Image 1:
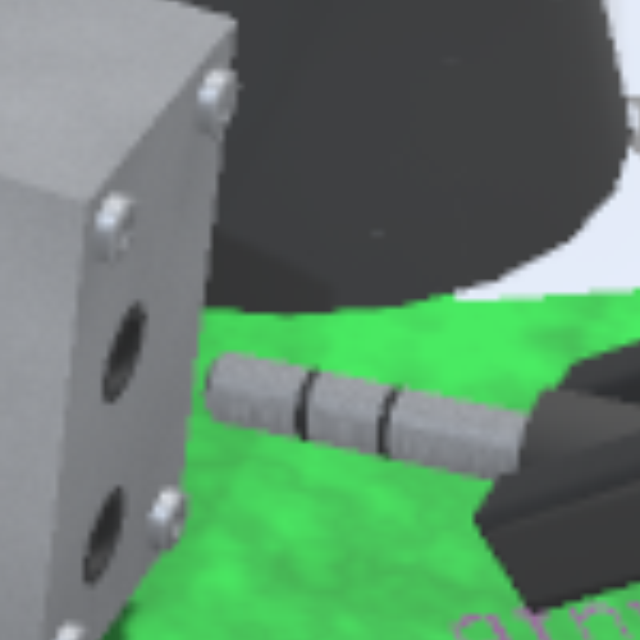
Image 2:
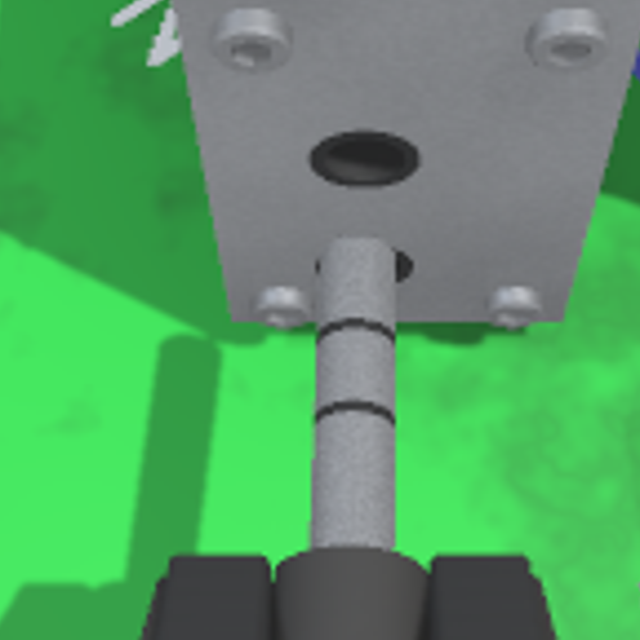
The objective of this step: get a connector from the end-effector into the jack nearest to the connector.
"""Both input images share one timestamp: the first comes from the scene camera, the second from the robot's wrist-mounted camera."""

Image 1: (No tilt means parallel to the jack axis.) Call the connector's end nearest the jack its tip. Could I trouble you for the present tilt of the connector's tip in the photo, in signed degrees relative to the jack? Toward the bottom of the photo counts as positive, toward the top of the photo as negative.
+7°

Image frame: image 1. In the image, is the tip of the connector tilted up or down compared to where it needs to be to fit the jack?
down

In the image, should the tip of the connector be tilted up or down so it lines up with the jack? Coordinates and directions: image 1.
up

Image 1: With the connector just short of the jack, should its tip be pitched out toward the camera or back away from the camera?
Out toward the camera

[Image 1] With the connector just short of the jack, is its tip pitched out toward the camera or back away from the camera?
Back away from the camera

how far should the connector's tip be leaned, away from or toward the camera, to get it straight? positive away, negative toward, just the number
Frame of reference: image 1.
-6°
